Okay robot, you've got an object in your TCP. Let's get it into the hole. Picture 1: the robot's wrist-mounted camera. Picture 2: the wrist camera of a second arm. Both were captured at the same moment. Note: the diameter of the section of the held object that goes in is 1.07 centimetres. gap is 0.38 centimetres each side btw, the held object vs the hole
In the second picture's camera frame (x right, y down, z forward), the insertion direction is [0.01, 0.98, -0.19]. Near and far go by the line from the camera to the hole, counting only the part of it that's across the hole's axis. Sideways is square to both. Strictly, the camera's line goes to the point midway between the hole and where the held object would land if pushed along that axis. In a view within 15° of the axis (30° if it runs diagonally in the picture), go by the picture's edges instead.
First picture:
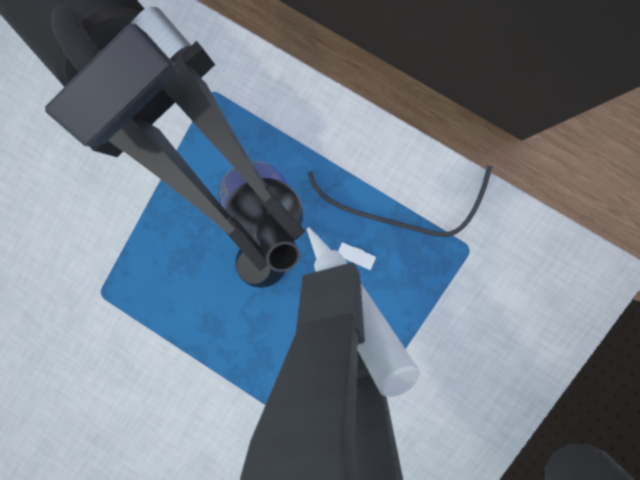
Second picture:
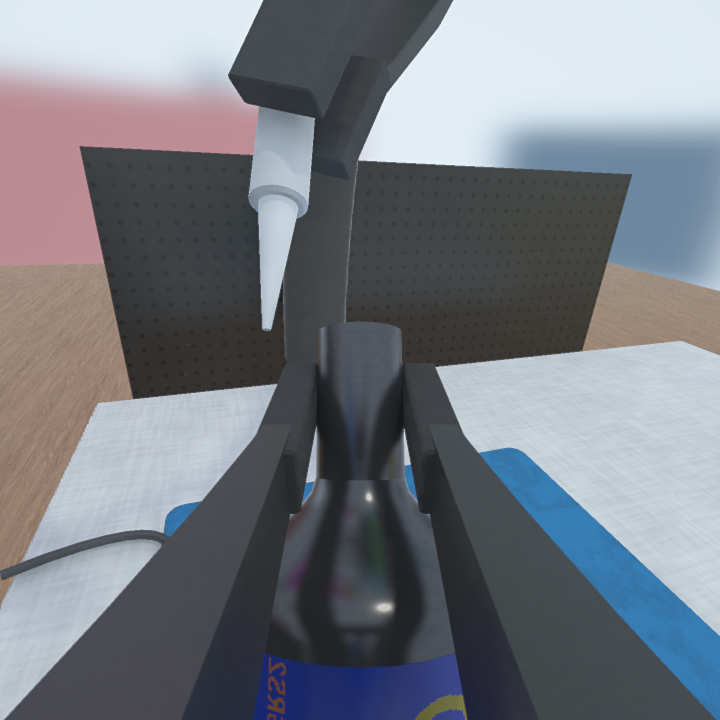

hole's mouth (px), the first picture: (283, 257)
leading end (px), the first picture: (308, 229)
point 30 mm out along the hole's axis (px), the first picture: (296, 284)
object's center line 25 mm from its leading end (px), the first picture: (322, 251)
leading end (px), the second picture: (266, 329)
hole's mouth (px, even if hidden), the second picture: (359, 333)
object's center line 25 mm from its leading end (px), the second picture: (275, 239)
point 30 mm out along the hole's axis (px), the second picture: (359, 226)
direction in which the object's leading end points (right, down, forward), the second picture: [-0.04, 0.97, -0.23]
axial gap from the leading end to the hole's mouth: 0.2 mm
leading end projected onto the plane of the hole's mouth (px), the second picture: (266, 330)
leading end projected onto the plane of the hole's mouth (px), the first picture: (308, 229)
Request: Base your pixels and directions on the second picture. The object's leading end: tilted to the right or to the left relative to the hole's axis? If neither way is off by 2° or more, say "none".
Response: left
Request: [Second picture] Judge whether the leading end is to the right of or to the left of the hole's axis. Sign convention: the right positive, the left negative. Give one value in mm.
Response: -23.6
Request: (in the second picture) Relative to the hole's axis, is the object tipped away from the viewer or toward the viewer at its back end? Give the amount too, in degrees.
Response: away, 3°
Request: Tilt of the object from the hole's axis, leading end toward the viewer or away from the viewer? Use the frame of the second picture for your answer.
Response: toward
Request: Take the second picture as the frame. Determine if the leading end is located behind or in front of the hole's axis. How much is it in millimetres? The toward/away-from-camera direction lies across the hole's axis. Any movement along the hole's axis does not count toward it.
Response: in front, 0.6 mm
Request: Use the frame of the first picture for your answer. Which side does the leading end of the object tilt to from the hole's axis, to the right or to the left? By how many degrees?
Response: right, 2°
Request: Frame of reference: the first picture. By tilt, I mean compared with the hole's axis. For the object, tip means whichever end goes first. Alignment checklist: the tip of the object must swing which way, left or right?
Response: left
